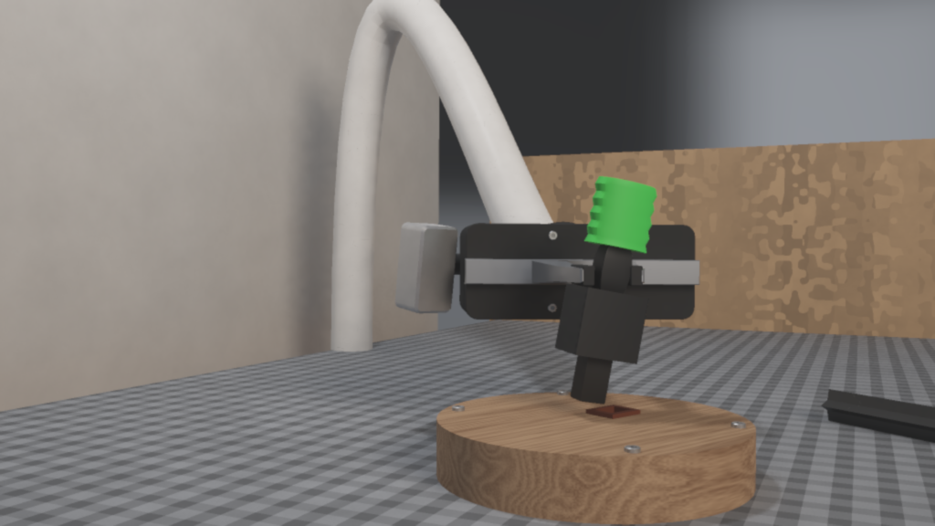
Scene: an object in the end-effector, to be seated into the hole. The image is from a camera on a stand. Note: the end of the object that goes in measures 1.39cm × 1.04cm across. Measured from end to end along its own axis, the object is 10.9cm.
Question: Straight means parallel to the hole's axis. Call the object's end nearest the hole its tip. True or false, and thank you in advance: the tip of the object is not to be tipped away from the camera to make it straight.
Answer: False
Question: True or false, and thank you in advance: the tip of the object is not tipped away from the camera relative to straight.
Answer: True
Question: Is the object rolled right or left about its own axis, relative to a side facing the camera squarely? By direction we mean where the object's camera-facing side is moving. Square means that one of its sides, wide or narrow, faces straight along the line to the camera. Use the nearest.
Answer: Right
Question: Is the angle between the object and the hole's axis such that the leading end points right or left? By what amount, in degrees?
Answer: Left, 10°
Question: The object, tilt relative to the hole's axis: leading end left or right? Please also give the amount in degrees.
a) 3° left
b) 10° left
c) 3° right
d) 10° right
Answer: b
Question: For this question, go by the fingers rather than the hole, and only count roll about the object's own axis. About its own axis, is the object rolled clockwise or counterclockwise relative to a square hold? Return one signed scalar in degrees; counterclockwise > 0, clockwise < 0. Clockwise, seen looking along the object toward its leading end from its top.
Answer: 17
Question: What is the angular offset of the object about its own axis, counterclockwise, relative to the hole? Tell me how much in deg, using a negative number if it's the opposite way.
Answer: -18
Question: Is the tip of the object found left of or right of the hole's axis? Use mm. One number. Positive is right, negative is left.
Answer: -13
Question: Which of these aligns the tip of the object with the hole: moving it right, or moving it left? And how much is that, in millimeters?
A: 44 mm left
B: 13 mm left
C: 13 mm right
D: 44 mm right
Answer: C
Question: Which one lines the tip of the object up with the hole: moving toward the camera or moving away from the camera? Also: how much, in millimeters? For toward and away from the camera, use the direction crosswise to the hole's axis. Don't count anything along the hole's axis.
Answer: Hard to tell from this view: probably between 1 mm away and 13 mm away. I'd look again from closer, or from another side.
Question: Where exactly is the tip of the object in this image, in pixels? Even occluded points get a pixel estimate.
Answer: (587, 400)
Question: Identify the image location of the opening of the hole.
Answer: (613, 409)
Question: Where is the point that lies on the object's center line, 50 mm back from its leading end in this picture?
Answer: (605, 300)
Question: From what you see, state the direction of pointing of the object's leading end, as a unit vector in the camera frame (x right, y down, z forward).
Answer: [-0.18, 0.98, -0.01]
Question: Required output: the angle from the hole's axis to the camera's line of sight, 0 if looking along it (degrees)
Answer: 79°
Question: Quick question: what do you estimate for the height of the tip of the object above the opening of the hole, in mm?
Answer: 5 mm
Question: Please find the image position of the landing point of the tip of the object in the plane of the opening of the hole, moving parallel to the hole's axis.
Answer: (587, 410)
